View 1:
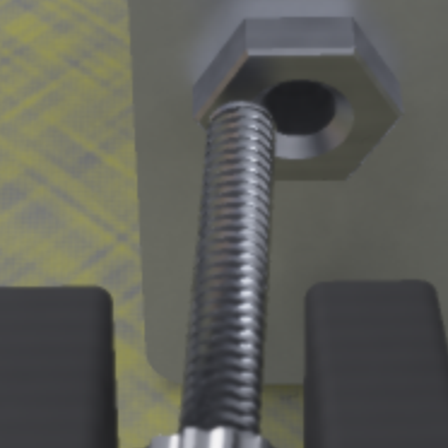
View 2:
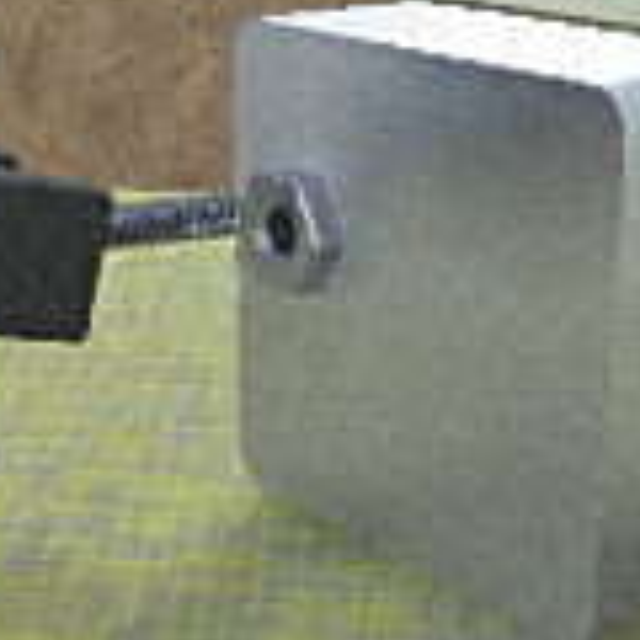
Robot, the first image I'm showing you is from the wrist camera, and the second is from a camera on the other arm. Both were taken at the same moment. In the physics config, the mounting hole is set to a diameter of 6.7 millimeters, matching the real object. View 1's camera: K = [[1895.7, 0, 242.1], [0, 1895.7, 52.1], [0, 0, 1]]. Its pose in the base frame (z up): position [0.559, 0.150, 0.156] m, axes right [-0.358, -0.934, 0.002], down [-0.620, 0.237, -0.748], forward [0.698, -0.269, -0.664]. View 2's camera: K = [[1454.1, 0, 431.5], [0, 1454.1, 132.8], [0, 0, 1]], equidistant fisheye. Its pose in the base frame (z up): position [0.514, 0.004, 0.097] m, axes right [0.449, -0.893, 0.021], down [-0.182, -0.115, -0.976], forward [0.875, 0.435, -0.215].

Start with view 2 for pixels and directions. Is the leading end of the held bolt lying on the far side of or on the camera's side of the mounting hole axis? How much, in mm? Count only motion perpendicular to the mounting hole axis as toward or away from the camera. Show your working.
View 2: tip at [233, 213], mounting hole at [273, 233]
View 1: tip at [242, 125], mounting hole at [298, 119]
Let g be the gap along the axis, d the offset away from view 2's camera, and s the offset downward in view 2
s ≈ -3.7 mm
In view 2 it looks 4.6 mm out along the axis: 0.81 g + 0.59 d + 0.01 s = 4.6
In view 1 it looks -4.8 mm across the axis (right is positive): -0.96 d + 0.27 s = -4.8
Solving: g = 2.8 mm, d = 4.0 mm
Answer: Far side, 4.0 mm
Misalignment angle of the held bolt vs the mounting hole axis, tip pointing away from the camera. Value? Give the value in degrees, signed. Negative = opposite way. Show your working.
If it were straight, the held bolt would be seen about 56° from end-on
It's seen about 59° from end-on
Its back end leans 59 - 56 = 3° away from the camera, so its tip points towards the camera
Answer: -3
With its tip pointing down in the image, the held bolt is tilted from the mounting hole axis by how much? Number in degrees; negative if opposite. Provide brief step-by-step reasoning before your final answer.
Tip at [233, 213]
10 mm back along its center line: [167, 220]
If it were straight, that would be at [170, 226]
The difference has a component of 5.8 px up in the image
At about 7.86 px/mm, that's 5.8 / 7.86 = 0.7 mm
Its back end leans asin(0.7 / 10) = 4° that way, so its tip points down in the image
Answer: 4
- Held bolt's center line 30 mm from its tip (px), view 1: [221, 398]
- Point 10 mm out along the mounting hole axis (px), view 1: [304, 203]
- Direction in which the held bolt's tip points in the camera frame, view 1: [0.05, -0.62, 0.78]
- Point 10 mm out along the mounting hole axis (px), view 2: [211, 247]
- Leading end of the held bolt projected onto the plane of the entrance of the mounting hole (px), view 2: [250, 209]
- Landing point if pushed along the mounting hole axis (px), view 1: [241, 102]
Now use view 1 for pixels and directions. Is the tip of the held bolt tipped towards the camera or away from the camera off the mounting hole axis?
Away
